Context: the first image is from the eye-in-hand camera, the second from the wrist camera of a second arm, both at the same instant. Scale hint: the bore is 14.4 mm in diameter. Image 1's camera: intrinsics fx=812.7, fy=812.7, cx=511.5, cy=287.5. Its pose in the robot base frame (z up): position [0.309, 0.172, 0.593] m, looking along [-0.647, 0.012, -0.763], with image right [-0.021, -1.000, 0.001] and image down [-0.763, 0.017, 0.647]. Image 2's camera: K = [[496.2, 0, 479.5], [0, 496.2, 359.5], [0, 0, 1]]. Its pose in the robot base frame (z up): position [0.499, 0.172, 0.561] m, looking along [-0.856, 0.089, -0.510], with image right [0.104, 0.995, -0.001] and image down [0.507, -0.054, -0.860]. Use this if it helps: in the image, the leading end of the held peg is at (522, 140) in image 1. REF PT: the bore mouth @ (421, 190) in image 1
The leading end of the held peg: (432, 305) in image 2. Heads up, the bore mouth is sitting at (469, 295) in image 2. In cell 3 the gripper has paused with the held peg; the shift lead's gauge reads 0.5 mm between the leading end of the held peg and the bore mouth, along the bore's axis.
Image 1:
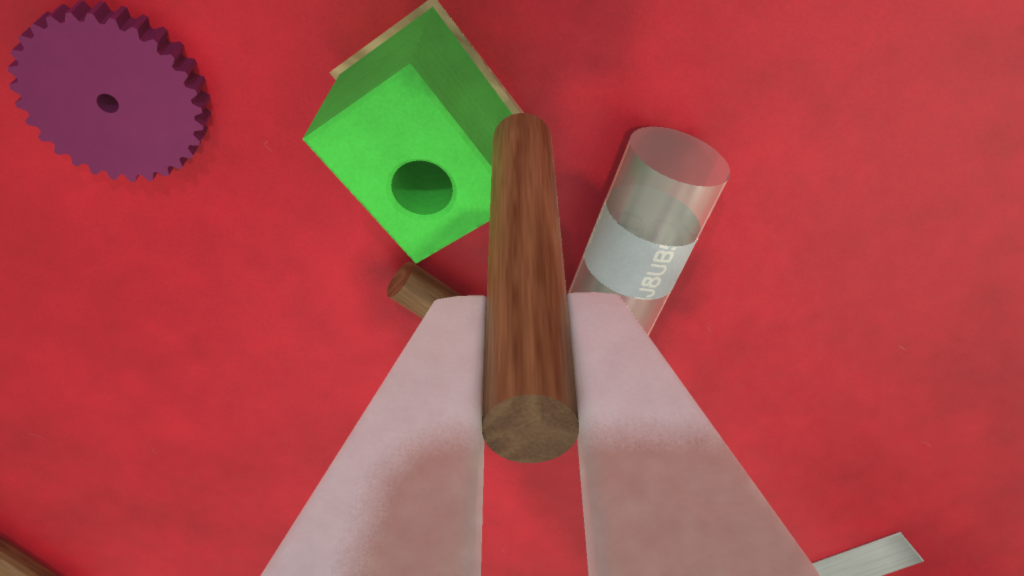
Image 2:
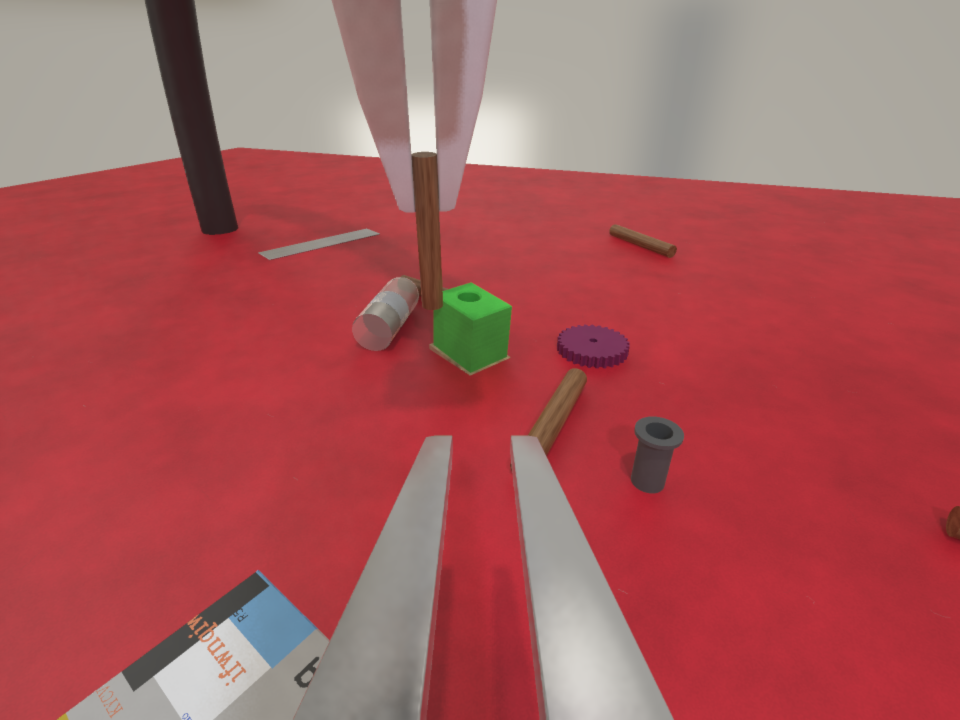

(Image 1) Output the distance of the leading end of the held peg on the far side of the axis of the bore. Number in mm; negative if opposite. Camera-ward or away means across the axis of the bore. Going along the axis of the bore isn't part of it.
-18

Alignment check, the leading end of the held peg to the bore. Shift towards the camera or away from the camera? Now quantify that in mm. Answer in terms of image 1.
Away, 18 mm

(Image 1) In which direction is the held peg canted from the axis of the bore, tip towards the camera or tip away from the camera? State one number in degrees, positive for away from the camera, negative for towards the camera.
+1

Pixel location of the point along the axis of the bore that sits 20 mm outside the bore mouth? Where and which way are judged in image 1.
(408, 237)

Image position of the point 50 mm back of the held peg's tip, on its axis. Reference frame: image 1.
(525, 270)

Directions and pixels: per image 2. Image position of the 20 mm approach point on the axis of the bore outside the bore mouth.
(470, 266)

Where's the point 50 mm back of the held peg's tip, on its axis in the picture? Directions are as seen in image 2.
(428, 225)

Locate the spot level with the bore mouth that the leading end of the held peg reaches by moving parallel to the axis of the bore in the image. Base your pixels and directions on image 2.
(432, 305)

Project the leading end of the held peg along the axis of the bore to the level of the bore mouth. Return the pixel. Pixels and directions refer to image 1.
(522, 139)

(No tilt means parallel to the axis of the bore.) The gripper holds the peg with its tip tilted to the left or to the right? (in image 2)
The tip is tilted to the right.

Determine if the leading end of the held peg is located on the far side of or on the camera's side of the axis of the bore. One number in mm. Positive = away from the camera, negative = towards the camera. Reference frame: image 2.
-15

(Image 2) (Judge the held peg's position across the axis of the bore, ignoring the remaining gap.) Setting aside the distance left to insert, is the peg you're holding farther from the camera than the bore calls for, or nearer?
Nearer
